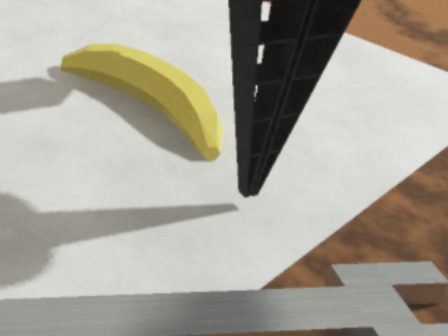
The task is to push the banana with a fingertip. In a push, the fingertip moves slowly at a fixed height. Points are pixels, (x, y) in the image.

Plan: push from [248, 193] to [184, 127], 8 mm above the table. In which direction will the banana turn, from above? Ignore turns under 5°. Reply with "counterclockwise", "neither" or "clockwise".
neither
